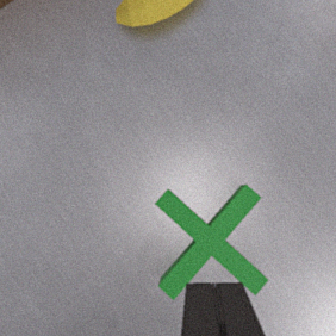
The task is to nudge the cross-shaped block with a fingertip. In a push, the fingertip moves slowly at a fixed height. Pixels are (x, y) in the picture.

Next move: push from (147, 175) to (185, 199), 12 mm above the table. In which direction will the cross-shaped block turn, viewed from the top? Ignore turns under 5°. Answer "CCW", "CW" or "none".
CW
